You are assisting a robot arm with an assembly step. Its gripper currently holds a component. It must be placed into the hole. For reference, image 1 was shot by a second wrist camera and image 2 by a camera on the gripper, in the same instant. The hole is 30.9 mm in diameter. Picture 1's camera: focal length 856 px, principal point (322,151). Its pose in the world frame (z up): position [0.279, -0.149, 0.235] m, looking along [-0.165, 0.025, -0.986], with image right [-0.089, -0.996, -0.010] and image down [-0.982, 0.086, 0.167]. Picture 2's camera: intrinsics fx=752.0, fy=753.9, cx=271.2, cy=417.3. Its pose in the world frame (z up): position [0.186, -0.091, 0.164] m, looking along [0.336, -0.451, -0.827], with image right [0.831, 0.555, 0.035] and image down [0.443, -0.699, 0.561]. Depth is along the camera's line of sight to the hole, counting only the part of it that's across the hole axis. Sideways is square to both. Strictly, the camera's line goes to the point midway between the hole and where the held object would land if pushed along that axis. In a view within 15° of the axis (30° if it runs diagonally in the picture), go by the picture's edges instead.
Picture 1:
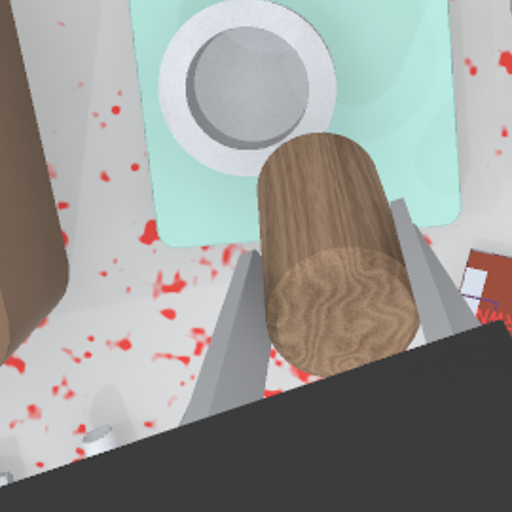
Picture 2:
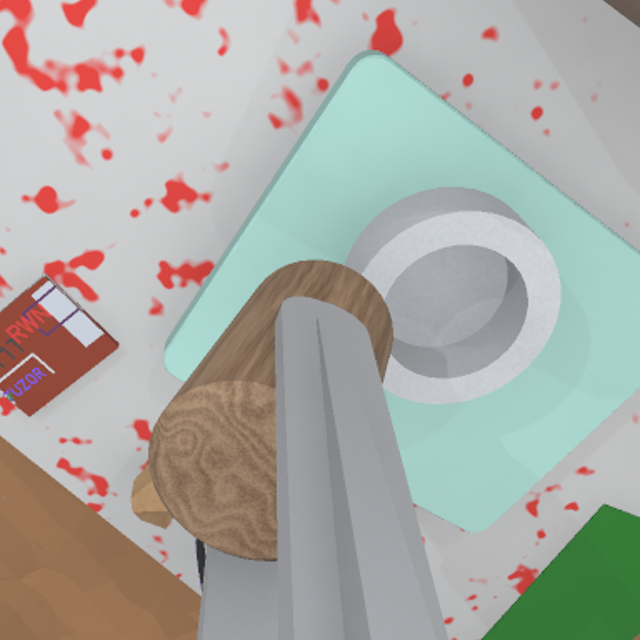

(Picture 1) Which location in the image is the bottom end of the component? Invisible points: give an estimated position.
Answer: (317,184)
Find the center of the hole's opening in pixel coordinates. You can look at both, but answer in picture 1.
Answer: (247,89)
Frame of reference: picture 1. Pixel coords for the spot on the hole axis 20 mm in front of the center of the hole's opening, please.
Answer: (238,97)
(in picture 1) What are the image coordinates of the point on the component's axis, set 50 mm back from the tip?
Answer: (342,301)
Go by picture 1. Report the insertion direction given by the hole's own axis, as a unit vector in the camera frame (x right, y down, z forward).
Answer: [0.01, -0.17, 0.99]
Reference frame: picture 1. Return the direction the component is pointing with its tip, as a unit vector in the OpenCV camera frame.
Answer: [-0.10, -0.42, 0.90]
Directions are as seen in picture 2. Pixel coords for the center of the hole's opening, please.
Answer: (453,315)
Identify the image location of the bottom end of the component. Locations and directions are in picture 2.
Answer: (319,329)
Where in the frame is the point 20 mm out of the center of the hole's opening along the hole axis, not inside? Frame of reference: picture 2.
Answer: (479,363)
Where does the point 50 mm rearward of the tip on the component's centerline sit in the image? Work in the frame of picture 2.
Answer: (256,460)
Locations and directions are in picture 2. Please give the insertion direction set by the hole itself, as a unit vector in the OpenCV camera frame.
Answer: [-0.04, -0.56, 0.83]
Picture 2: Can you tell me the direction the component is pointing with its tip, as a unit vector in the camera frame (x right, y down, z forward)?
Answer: [0.24, -0.48, 0.84]
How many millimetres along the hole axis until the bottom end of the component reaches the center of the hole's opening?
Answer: 6 mm
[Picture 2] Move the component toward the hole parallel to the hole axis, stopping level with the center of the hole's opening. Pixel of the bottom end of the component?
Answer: (317,314)
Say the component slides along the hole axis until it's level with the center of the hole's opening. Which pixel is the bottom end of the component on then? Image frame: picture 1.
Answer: (317,179)
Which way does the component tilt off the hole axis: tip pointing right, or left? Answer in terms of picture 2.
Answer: Right
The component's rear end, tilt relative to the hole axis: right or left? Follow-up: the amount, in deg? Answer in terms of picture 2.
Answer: Left, 13 degrees
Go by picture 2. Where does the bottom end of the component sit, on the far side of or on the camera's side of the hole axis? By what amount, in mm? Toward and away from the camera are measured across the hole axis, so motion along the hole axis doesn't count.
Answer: Camera's side, 11 mm
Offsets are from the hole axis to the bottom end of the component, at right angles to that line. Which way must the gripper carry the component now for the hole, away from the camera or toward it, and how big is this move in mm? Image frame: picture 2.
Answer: Away from the camera, 11 mm.
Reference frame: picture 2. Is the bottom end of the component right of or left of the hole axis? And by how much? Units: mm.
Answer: Left, 26 mm
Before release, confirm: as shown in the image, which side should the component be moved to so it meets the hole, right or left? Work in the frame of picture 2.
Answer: Right
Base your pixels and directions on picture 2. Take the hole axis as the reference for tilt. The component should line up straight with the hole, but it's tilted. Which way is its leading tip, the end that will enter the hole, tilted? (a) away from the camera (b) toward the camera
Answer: a
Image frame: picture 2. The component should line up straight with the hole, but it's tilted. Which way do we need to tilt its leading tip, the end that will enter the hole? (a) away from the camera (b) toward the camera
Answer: b
